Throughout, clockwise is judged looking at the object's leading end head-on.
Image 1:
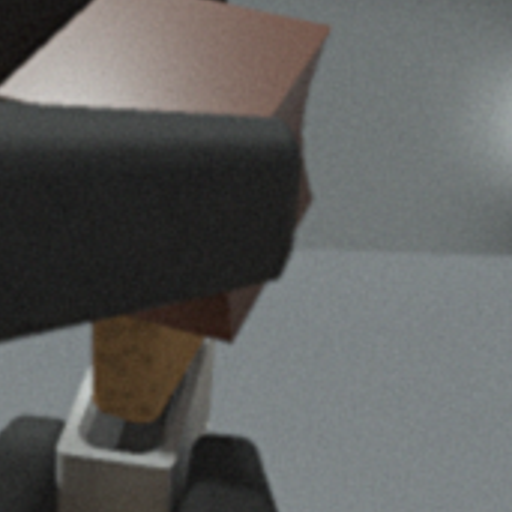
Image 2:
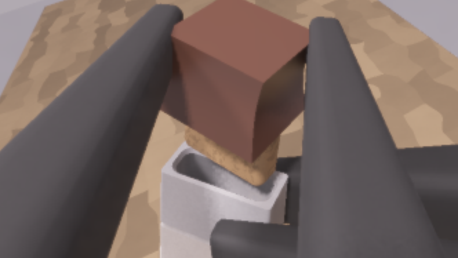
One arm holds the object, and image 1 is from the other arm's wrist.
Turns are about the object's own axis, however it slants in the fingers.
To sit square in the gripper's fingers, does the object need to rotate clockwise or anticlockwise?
clockwise
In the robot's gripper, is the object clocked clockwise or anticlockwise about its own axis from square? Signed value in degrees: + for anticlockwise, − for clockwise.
29
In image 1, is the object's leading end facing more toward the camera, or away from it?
away
